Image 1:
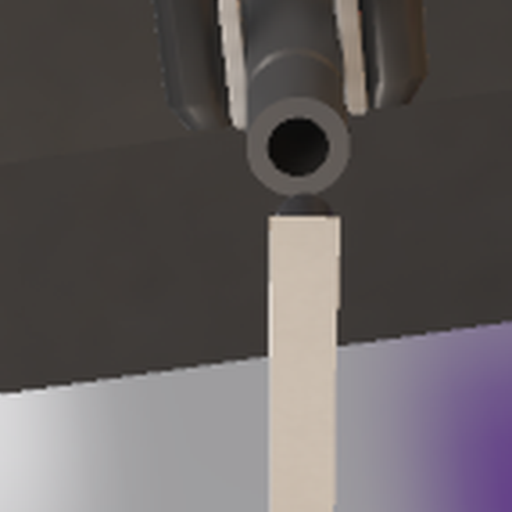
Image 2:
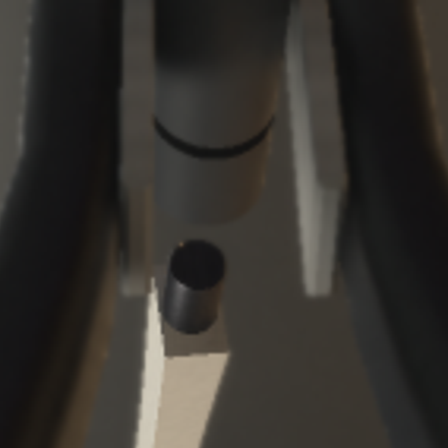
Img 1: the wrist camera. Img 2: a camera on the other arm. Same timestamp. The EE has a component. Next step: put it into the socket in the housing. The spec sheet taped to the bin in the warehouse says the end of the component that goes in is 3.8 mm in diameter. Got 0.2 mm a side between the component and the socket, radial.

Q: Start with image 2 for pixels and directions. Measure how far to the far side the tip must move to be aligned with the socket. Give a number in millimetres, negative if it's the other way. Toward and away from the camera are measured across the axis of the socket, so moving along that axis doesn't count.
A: 0.0

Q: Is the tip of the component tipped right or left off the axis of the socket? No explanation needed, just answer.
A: right

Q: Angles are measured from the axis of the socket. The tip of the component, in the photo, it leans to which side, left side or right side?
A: right

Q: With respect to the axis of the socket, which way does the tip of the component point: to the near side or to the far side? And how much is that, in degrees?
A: 1° to the near side
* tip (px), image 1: (304, 219)
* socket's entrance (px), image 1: (298, 147)
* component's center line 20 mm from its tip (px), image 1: (302, 385)
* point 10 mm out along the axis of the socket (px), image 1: (302, 213)
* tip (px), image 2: (198, 264)
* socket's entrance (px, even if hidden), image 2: (204, 173)
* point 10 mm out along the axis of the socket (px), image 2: (196, 256)
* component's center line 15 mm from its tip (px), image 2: (180, 363)
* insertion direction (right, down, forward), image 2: [0.03, -0.60, -0.80]
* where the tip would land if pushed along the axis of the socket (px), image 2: (207, 174)
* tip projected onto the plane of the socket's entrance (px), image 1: (300, 146)

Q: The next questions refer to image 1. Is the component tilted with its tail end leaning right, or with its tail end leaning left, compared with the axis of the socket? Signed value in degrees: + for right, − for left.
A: -2

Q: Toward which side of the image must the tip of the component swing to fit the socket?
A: Left
